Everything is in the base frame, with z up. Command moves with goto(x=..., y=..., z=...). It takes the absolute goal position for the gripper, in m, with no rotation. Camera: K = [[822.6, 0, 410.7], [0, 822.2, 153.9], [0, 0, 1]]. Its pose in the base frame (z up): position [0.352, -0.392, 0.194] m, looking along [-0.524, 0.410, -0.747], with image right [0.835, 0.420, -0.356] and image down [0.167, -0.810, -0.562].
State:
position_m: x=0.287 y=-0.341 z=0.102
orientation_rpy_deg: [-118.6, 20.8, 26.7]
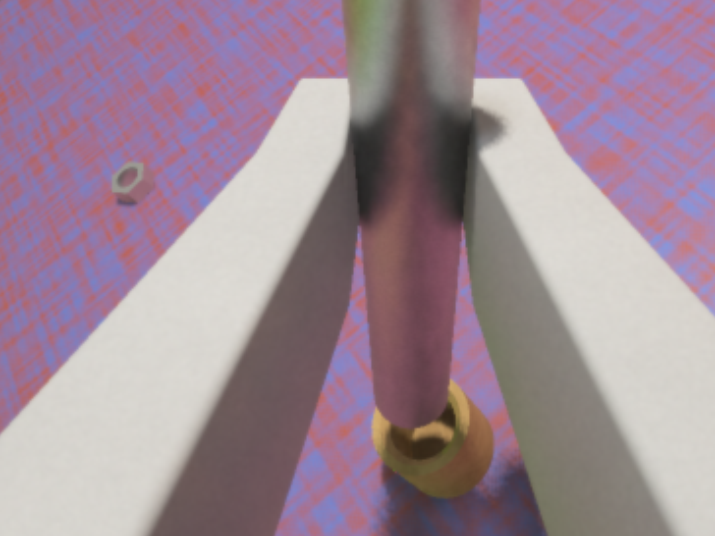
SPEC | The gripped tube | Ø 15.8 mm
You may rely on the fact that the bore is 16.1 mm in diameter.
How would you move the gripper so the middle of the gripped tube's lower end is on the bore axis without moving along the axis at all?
goto(x=0.284, y=-0.343, z=0.102)
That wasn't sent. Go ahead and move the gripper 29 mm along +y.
goto(x=0.287, y=-0.312, z=0.102)
